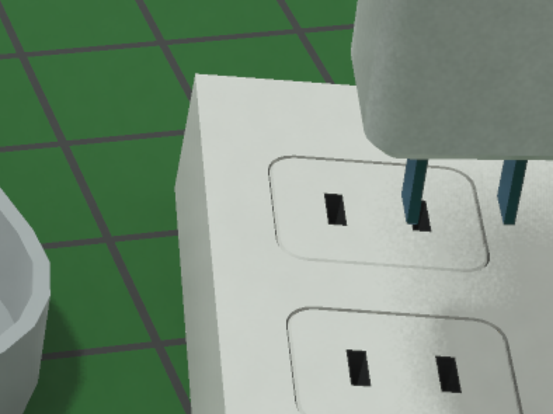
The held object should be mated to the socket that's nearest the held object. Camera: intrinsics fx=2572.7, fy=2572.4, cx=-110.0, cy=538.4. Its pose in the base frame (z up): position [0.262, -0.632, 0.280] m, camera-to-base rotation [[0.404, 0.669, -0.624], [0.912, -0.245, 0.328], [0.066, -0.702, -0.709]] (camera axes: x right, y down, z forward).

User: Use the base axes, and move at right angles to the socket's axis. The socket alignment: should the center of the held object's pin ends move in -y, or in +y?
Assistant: -y
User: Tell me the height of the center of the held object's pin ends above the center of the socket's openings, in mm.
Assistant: 28 mm
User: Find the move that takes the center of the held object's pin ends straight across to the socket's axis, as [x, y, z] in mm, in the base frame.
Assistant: [-0.2, -1.4, 0.0]
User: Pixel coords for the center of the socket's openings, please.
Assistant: [403, 371]
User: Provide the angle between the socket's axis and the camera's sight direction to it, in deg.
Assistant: 50.5 degrees
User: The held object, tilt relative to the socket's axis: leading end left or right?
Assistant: right
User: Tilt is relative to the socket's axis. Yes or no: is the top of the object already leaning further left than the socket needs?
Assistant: yes
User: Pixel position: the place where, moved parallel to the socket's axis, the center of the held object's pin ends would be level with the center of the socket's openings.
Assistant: [412, 369]
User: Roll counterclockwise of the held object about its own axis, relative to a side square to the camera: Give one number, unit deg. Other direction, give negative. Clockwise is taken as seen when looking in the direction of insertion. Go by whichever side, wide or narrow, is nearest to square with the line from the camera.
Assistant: 13.1
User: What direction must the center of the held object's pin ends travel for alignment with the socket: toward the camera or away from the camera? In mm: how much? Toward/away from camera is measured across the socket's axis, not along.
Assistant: toward, 1 mm
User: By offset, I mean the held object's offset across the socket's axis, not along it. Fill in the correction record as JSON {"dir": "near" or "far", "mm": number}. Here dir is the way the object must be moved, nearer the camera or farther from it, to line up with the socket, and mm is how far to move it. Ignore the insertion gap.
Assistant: {"dir": "near", "mm": 1}
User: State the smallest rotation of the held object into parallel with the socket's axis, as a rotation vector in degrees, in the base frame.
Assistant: [-4, 2, 0]
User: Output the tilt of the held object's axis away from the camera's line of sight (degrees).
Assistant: 53.4 degrees
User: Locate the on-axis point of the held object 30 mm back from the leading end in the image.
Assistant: [491, 19]
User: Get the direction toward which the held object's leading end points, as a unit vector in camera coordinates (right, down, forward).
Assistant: [0.01, 0.71, 0.70]
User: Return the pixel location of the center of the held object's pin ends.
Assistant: [457, 212]
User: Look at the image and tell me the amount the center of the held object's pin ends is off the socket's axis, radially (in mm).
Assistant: 1 mm
